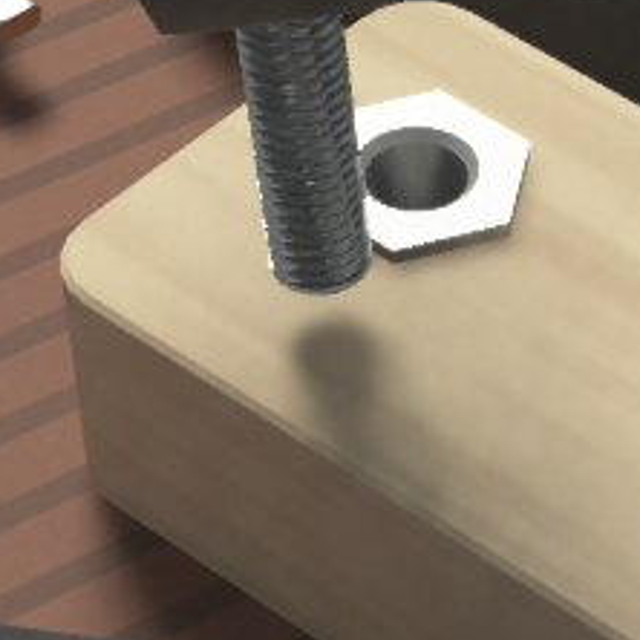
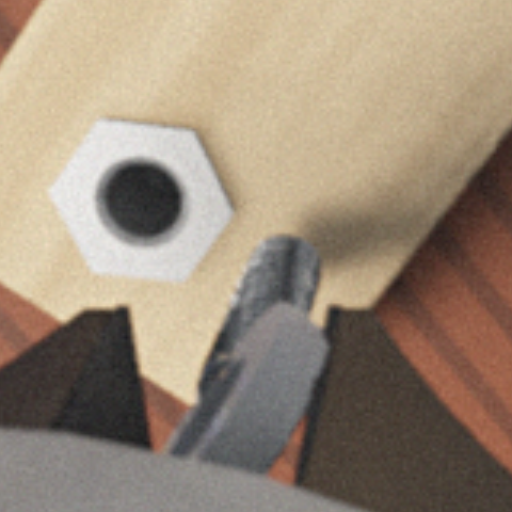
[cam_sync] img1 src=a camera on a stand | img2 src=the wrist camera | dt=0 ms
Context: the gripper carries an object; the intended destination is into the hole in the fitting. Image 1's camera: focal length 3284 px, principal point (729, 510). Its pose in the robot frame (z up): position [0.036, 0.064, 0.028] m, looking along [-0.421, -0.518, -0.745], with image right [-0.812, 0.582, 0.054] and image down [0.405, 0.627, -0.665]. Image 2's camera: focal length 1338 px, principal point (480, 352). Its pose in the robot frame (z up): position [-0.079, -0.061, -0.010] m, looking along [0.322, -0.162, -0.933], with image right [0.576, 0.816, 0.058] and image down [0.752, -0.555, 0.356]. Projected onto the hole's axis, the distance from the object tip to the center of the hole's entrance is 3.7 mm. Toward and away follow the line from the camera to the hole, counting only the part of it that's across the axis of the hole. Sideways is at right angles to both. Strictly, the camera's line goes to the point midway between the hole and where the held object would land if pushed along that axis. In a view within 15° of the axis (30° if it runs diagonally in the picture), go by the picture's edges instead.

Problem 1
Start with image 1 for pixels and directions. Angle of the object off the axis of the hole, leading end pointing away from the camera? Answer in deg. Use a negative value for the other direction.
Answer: -4
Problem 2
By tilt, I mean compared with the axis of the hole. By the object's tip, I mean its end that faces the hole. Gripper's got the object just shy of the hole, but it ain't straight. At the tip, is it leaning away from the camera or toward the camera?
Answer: Toward
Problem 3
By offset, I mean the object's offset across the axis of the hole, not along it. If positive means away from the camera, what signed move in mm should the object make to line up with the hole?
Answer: +14.6 mm
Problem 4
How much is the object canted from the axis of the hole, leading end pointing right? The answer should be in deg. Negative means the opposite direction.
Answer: 4
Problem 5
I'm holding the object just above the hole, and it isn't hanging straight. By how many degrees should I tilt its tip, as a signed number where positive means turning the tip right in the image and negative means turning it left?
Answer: -4°
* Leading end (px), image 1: (321, 264)
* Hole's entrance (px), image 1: (416, 168)
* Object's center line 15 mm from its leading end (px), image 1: (300, 109)
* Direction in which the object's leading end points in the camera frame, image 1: [0.02, 0.71, 0.71]
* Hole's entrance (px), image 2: (142, 202)
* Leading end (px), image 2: (286, 267)
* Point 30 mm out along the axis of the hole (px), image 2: (80, 290)
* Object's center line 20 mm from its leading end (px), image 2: (257, 344)
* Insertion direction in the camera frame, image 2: [-0.06, -0.36, 0.93]
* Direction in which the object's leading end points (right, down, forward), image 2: [0.00, -0.42, 0.91]
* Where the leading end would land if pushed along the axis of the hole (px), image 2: (288, 257)
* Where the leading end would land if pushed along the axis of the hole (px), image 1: (323, 299)
